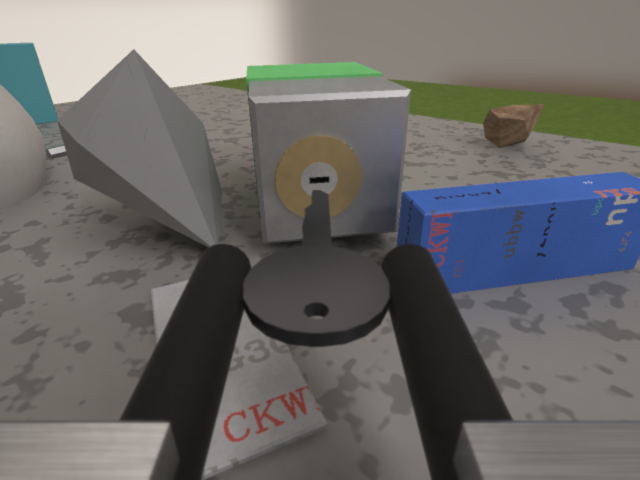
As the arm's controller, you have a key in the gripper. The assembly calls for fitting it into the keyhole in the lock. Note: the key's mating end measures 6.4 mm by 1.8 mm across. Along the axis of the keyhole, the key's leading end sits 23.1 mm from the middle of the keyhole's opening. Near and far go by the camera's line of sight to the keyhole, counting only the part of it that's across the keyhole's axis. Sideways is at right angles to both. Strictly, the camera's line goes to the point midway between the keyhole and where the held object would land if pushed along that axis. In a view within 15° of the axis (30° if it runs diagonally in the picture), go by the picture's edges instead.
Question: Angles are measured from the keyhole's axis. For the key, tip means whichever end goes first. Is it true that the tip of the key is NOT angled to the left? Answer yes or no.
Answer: yes
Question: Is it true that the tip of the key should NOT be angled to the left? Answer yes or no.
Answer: no
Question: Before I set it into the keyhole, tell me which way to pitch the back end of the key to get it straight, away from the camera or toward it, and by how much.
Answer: Away from the camera by 3°
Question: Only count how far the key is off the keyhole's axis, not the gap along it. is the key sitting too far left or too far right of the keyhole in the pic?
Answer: too far left
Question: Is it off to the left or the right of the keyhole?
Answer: left
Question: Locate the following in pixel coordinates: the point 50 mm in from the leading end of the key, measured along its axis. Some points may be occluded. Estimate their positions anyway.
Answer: (316, 311)
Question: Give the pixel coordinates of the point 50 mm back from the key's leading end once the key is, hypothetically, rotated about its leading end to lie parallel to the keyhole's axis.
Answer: (360, 309)
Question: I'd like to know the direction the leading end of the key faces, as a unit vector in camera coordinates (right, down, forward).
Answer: [0.00, -0.48, 0.88]
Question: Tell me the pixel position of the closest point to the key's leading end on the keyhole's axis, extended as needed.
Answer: (331, 209)
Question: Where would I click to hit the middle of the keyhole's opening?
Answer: (319, 180)
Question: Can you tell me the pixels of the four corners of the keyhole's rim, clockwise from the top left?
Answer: (309, 177), (329, 176), (329, 182), (309, 183)
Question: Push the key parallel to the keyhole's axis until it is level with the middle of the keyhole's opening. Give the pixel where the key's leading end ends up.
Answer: (306, 165)
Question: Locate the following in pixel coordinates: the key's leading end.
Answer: (316, 192)
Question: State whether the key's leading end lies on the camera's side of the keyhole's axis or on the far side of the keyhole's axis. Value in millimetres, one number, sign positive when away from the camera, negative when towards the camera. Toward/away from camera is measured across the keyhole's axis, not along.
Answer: -6
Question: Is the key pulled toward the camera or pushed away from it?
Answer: pulled
